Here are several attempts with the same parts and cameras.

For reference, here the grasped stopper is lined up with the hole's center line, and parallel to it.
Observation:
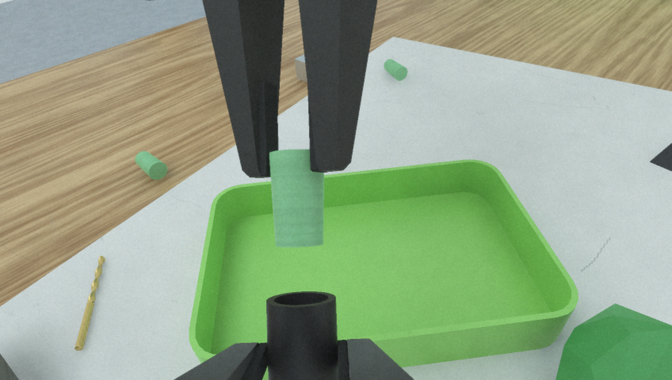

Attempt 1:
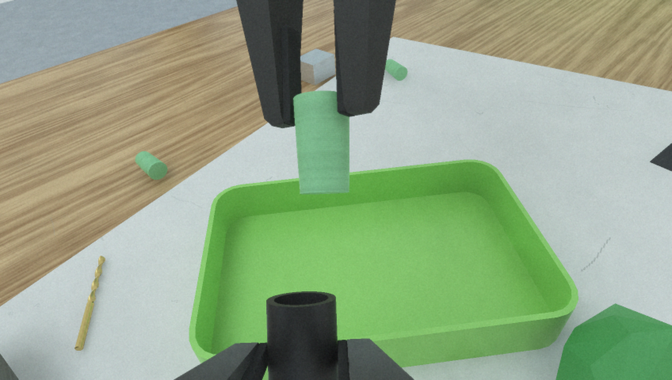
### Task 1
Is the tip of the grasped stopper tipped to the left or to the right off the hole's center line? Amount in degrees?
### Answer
0°

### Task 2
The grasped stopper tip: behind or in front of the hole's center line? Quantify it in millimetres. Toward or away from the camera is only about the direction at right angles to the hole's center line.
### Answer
in front, 4 mm
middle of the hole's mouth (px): [301, 298]
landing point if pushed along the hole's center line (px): [328, 301]

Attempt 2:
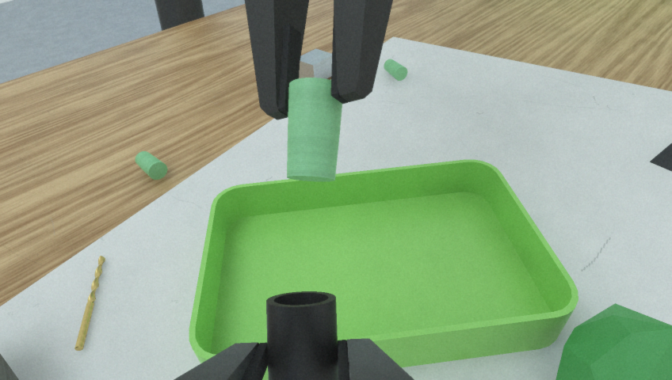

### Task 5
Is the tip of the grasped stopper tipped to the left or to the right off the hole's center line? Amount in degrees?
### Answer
left, 5°

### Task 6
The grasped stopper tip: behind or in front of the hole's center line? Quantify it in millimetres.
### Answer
in front, 2 mm
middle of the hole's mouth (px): [301, 298]
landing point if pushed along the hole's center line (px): [314, 300]

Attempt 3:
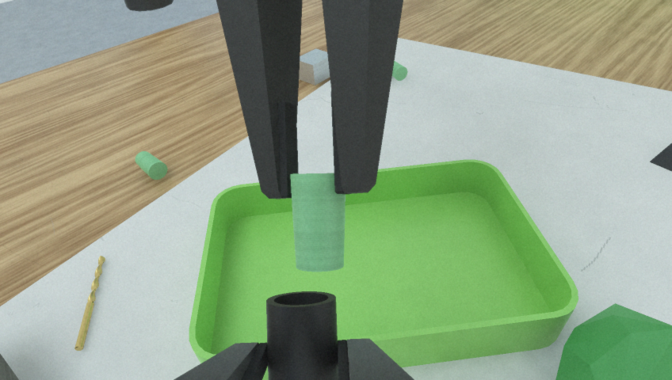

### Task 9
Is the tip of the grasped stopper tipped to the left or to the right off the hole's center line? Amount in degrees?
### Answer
left, 1°
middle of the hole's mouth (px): [301, 298]
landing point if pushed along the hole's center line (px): [321, 297]

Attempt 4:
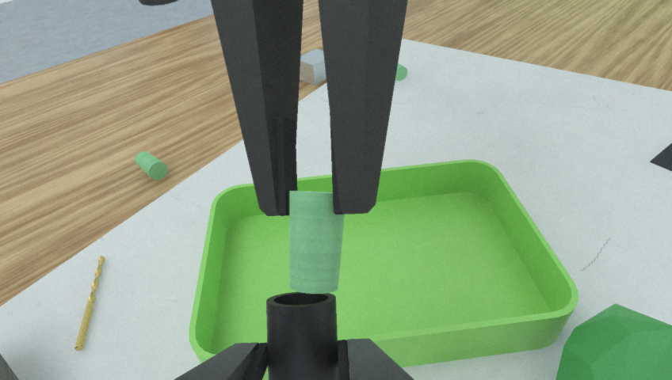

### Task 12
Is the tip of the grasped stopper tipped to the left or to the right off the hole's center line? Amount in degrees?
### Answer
left, 4°

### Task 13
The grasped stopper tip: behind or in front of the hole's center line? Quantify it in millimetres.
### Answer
in front, 2 mm
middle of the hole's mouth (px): [301, 298]
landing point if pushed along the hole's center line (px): [314, 300]
